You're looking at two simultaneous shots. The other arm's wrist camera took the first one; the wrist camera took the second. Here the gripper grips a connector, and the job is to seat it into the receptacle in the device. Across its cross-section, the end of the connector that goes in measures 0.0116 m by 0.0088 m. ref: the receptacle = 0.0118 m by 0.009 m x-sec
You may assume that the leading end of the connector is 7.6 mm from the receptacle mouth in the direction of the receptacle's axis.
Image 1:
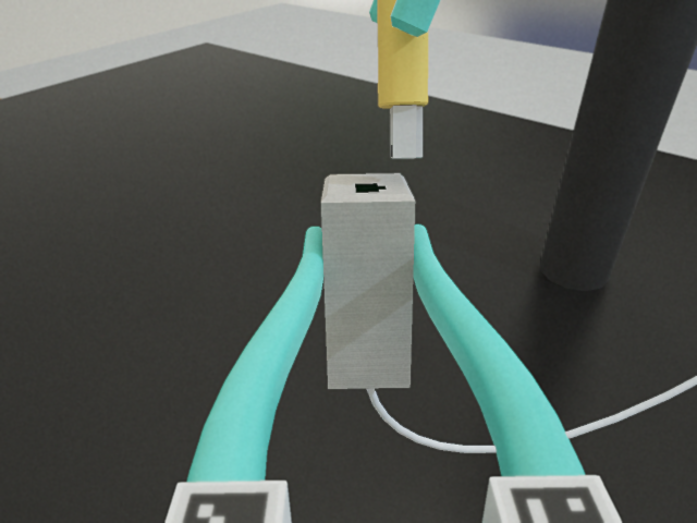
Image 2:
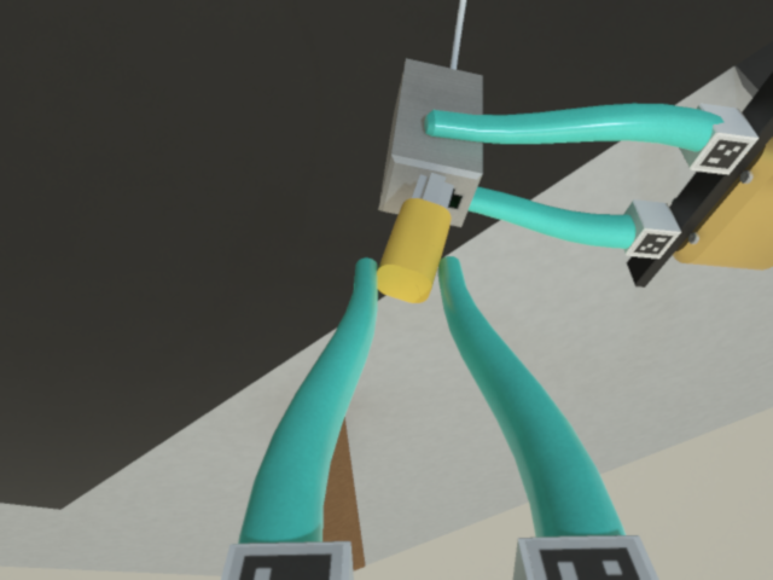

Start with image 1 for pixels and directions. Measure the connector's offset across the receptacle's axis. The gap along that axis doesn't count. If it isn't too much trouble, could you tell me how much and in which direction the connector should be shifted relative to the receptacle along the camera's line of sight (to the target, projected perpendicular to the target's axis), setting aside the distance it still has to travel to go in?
7 mm toward the camera
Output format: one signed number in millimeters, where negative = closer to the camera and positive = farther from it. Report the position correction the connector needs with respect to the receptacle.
-7
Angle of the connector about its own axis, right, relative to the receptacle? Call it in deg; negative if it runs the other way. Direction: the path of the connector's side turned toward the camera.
0
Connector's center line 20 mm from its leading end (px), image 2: (421, 227)
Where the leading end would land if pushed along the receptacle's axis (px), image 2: (436, 172)
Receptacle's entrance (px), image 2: (444, 199)
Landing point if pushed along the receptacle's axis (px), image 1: (402, 183)
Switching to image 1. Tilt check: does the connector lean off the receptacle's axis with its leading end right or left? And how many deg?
Right, 1°
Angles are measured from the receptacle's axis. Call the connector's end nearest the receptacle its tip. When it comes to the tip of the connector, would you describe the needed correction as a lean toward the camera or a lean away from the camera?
Away
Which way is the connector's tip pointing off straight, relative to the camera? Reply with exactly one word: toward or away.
toward
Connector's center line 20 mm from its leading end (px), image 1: (402, 88)
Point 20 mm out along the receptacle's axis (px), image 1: (366, 118)
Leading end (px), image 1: (402, 158)
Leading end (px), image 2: (434, 186)
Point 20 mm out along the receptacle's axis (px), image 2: (441, 239)
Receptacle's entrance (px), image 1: (366, 188)
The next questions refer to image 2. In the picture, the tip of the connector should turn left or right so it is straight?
left
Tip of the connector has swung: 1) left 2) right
2
